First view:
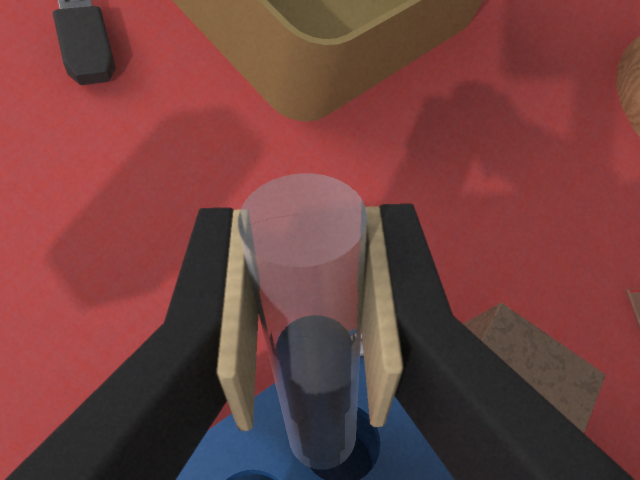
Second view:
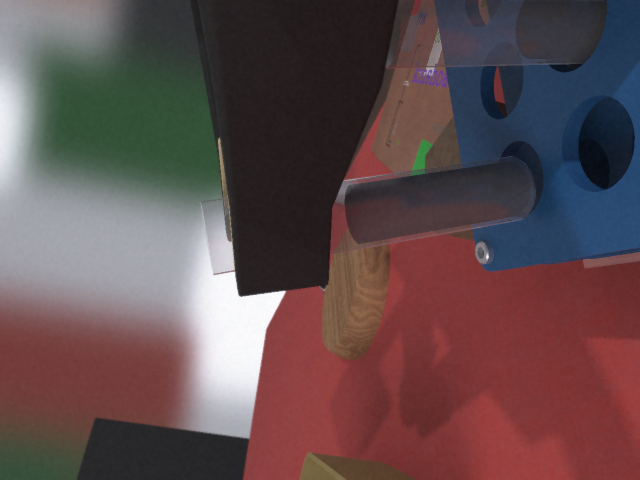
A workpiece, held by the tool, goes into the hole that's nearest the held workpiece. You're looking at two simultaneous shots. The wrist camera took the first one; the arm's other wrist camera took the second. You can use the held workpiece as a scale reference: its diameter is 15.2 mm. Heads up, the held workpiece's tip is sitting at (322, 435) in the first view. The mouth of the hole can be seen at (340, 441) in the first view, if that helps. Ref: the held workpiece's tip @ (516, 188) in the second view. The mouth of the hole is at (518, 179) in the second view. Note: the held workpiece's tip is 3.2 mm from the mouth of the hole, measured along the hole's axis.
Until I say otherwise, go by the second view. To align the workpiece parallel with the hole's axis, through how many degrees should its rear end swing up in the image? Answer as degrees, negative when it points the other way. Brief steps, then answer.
Tip at (516, 188)
50 mm back along its center line: (311, 221)
If it were straight, that would be at (309, 205)
The difference has a component of 15.6 px down in the image
At about 4.72 px/mm, that's 15.6 / 4.72 = 3.3 mm
Its rear end leans asin(3.3 / 50) = 4° that way, so its tip points up in the image
Answer: 4
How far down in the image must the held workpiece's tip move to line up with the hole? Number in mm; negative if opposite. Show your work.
Tip at (516, 188), hole at (518, 179)
Gap along the axis ≈ 3.2 mm
Pushed straight in, it lands at (528, 187)
Its miss has a component of 8.6 px down in the image
Scale that way ≈ 4.2 px/mm
Offset = 8.6 / 4.2 = 2.0 mm
Answer: -2.0
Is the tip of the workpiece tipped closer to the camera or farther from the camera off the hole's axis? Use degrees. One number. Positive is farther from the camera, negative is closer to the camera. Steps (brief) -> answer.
If it were straight, the workpiece would be seen about 55° from end-on
It's seen about 54° from end-on
Its rear end leans 55 - 54 = 1° closer to the camera, so its tip points farther from the camera
Answer: 1
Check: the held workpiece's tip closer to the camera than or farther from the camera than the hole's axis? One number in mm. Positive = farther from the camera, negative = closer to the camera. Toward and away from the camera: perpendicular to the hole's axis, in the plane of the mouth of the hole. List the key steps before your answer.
The second view: tip at (516, 188), hole at (518, 179)
The first view: tip at (322, 435), hole at (340, 441)
Let g be the gap along the axis, d the offset away from the second view's camera, and s the offset downward in the second view
s ≈ 2.1 mm
In the second view it looks 0.4 mm out along the axis: 0.82 g + 0.57 d - 0.01 s = 0.4
In the first view it looks -4.3 mm across the axis (right is positive): 0.82 d - 0.57 s = -4.3
Solving: g = 3.1 mm, d = -3.8 mm
Answer: -3.8
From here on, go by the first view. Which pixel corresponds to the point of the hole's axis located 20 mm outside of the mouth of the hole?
(344, 411)
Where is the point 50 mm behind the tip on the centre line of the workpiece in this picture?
(311, 316)
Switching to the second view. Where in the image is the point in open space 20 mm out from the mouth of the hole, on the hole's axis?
(442, 185)
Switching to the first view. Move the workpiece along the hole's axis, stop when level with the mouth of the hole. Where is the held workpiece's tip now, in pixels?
(322, 440)
